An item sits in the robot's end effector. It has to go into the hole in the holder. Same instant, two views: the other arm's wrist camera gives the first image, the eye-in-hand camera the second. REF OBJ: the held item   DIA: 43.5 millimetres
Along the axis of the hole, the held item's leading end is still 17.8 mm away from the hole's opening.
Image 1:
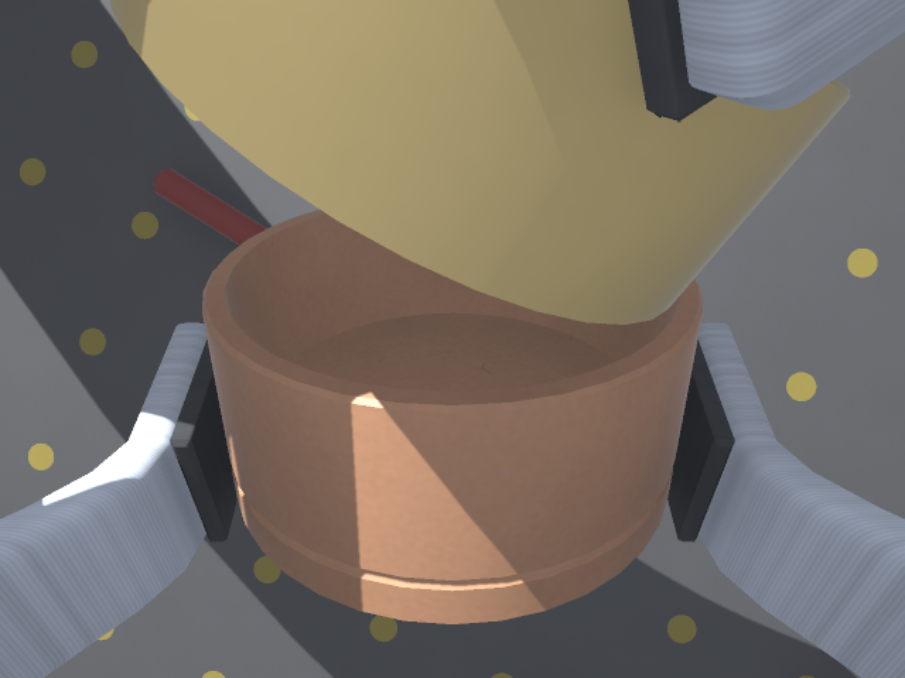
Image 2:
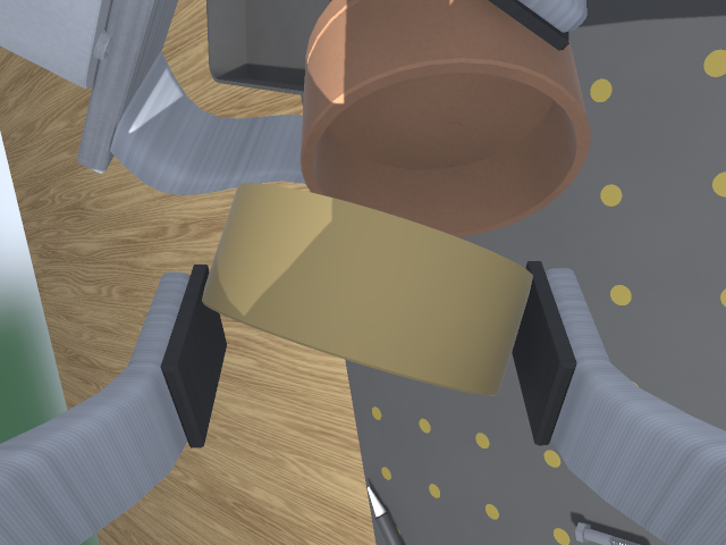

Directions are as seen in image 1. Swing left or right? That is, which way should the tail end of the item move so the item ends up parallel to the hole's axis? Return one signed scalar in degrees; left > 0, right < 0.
+29

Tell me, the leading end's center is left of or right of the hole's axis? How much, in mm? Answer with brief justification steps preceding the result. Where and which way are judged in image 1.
Leading end at [428, 119], hole at [452, 269]
Gap along the axis ≈ 17.8 mm
Pushed straight in, it lands at [432, 333]
Its miss has a component of 20.7 px left
Scale that way ≈ 10.86 px/mm
Offset = 20.7 / 10.86 = 1.9 mm
Final answer: left, 1.9 mm

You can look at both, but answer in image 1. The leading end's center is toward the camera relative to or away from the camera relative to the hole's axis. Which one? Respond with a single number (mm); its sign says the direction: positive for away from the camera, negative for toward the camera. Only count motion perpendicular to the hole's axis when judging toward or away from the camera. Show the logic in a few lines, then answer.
Image 1: leading end at [428, 119], hole at [452, 269]
Image 2: leading end at [383, 236], hole at [442, 169]
Let g be the gap along the axis, d the offset away from image 1's camera, and s the offset to the right in image 1
s ≈ -1.9 mm
In image 1 it looks 10.8 mm out along the axis: 0.91 g + 0.41 d + 0.01 s = 10.8
In image 2 it looks -9.1 mm across the axis (right is positive): 0.79 d - 0.62 s = -9.1
Solving: g = 17.8 mm, d = -13.0 mm
Final answer: -13.0

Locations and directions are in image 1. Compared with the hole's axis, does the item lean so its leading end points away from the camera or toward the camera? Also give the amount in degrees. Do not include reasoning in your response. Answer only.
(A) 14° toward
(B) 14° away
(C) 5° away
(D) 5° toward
C
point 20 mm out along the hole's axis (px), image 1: [452, 57]
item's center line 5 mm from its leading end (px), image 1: [463, 57]
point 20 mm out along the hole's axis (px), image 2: [450, 274]
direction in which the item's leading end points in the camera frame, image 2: [0.30, -0.95, 0.05]
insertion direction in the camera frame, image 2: [-0.01, -0.89, 0.46]
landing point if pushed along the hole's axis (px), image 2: [381, 139]

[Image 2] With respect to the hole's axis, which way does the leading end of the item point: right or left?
right
